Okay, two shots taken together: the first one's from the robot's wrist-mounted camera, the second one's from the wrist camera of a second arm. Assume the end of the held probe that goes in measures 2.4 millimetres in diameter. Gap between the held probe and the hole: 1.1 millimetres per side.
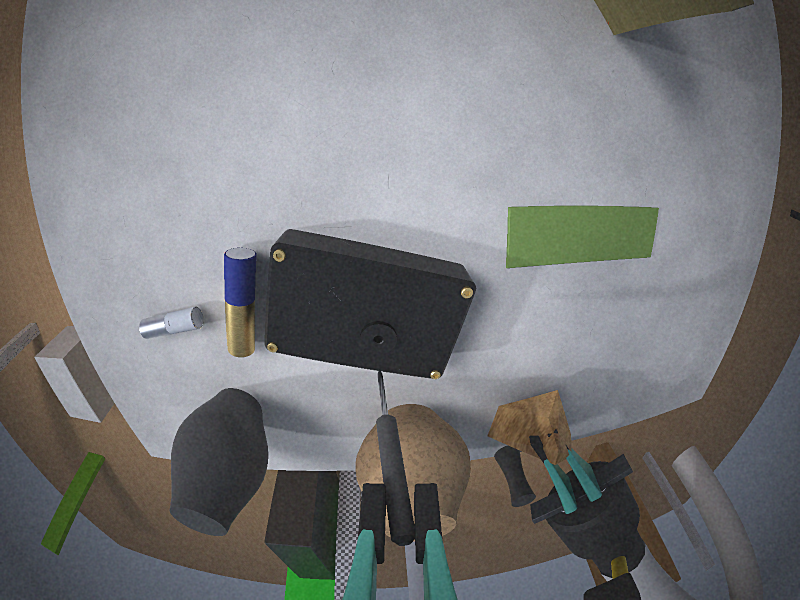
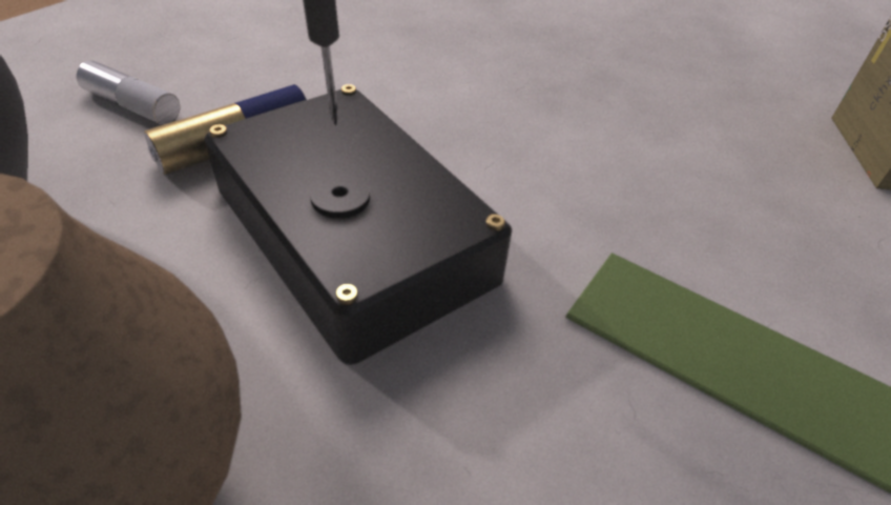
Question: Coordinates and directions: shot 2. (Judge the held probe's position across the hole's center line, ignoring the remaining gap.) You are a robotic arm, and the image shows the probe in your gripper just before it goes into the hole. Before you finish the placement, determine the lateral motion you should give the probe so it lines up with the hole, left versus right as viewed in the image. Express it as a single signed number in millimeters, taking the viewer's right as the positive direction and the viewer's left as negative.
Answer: -0.7 mm

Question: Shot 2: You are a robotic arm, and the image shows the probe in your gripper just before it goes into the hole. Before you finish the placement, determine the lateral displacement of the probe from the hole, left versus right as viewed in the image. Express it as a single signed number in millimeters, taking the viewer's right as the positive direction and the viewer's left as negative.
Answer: +0.7 mm

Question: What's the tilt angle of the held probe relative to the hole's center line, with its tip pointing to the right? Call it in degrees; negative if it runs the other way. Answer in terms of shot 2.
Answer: 1.6

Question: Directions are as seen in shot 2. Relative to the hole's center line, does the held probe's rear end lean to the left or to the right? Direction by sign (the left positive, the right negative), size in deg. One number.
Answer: 1.6

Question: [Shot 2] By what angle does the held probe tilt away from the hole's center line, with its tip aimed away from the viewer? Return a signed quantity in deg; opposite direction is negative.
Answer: 6.5

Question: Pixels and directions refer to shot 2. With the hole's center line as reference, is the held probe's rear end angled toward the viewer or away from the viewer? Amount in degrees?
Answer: 6.5° toward
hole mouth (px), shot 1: (378, 339)
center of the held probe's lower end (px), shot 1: (379, 369)
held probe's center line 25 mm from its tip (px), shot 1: (384, 411)
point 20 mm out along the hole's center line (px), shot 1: (379, 363)
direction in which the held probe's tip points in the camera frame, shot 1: [-0.14, -0.54, 0.83]
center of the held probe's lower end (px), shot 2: (335, 125)
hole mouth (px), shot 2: (339, 191)
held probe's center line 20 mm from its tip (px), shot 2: (328, 68)
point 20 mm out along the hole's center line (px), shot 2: (334, 141)
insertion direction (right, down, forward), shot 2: [-0.05, 0.70, 0.71]
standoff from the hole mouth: 25.3 mm
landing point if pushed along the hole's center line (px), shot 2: (341, 190)
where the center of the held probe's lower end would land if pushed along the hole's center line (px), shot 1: (378, 338)
